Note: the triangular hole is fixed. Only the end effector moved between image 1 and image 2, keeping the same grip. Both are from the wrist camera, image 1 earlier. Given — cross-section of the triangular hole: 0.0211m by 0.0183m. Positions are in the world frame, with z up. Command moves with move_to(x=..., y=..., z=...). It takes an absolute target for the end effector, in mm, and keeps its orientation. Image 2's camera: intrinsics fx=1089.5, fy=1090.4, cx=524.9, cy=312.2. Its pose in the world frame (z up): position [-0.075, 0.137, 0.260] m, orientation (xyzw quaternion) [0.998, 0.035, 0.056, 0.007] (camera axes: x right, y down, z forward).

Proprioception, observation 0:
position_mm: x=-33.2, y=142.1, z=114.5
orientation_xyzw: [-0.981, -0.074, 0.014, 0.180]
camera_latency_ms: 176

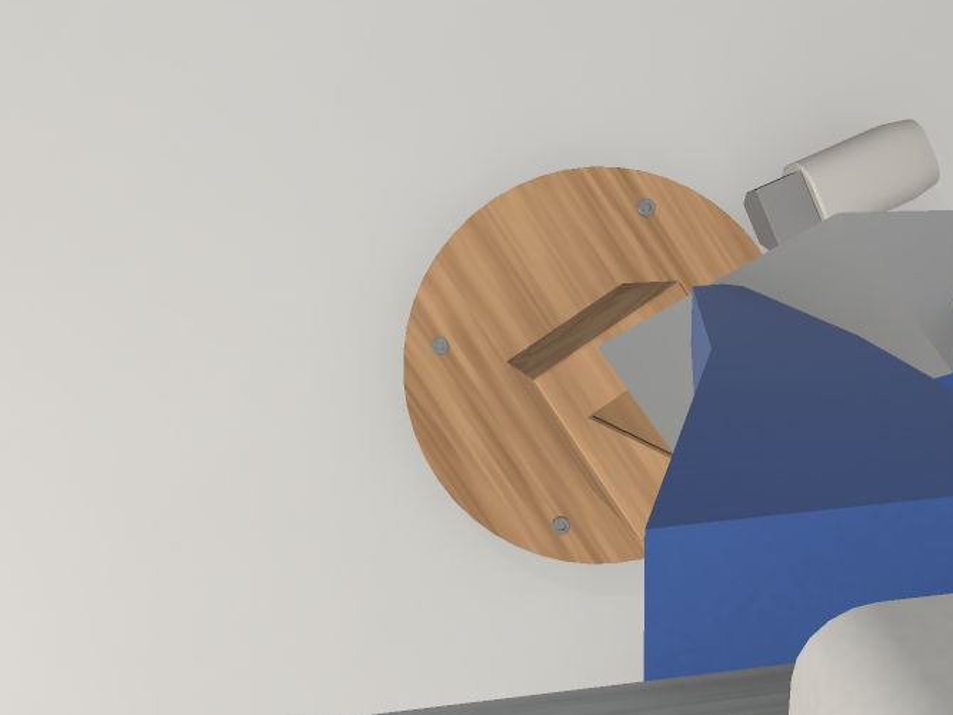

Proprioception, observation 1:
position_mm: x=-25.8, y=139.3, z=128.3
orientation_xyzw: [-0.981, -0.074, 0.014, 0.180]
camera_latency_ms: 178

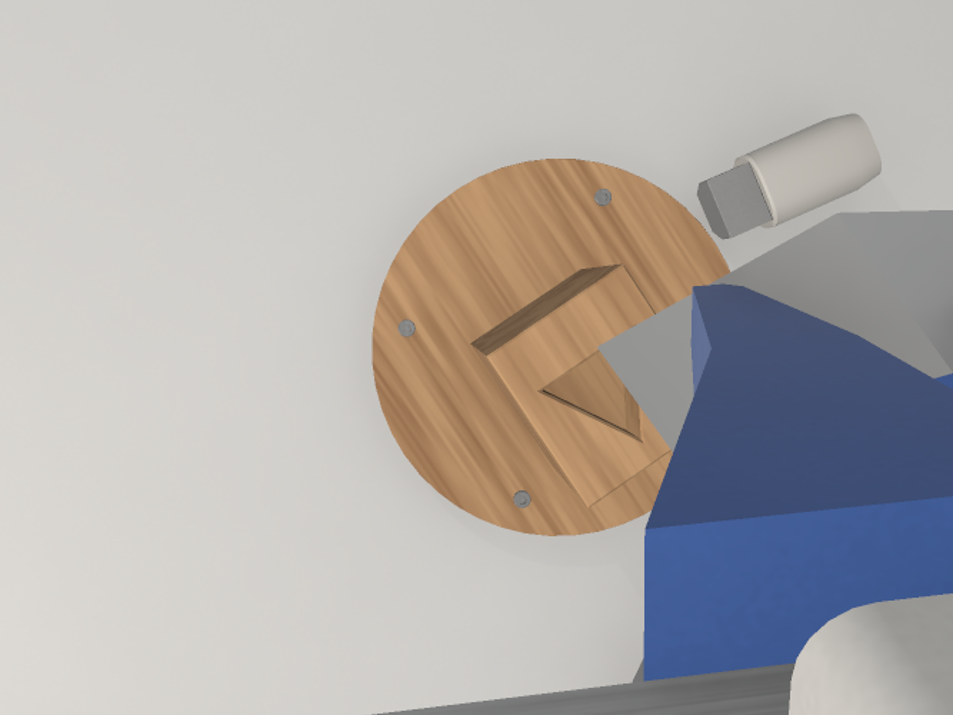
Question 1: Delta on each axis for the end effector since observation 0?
x=7.4, y=-2.8, z=13.8

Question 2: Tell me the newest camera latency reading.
178 ms

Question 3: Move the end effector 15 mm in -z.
move_to(x=-25.8, y=139.3, z=113.3)
